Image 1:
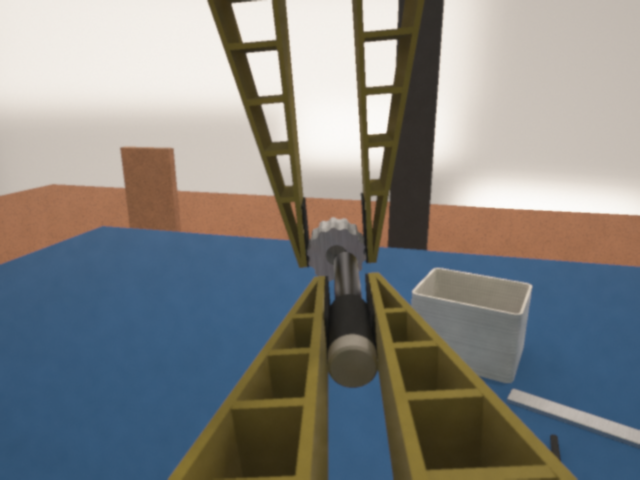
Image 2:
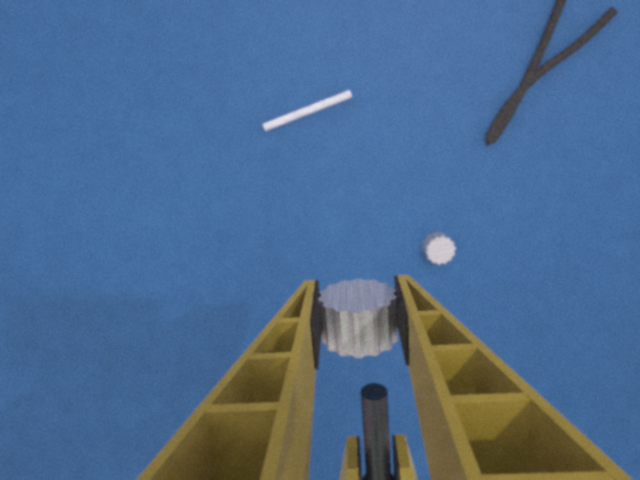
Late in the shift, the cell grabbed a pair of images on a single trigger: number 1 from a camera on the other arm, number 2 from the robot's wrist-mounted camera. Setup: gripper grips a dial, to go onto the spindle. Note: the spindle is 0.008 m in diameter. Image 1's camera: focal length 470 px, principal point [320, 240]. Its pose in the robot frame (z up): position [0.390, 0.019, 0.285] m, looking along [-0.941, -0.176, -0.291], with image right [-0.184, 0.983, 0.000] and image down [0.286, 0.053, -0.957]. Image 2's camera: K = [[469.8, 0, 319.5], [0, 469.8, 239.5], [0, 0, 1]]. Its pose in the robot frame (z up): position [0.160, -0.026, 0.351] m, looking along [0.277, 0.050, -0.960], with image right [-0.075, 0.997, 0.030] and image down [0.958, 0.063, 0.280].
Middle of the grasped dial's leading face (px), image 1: [336, 255]
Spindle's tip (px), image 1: [345, 262]
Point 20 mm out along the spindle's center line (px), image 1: [344, 242]
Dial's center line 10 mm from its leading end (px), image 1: [336, 246]
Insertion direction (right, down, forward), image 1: [-0.02, 0.34, -0.94]
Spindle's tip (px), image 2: [374, 391]
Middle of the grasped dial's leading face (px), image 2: [359, 336]
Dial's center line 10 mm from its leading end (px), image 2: [357, 305]
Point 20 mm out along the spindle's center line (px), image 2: [370, 332]
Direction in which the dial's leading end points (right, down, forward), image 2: [0.08, 0.95, 0.31]
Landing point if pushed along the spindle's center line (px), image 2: [362, 384]
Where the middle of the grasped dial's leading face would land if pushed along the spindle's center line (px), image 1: [337, 273]
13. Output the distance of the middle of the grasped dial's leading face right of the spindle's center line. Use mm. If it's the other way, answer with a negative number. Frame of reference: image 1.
-3.1
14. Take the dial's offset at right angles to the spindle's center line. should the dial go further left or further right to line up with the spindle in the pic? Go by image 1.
further right
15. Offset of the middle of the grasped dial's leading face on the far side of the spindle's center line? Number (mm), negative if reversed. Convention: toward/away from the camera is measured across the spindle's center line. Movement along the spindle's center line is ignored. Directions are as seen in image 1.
3.8
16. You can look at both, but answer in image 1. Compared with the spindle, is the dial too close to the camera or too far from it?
Too far
